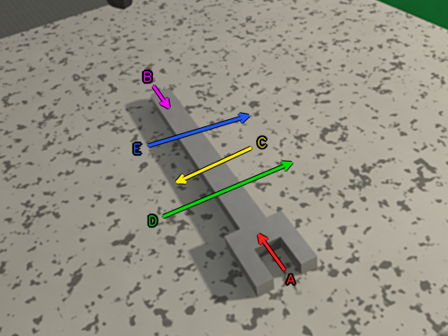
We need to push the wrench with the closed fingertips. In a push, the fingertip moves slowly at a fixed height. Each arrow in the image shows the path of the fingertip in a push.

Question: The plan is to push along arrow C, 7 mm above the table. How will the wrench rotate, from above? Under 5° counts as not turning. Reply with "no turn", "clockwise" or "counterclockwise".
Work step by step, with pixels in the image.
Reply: The push goes from [250, 148] to [177, 181].
In the image, it goes mostly left.
The center of mass is at [216, 175].
The push's line passes above the center of mass.
Pushing left, above the center of mass, turns it counterclockwise.
Answer: counterclockwise
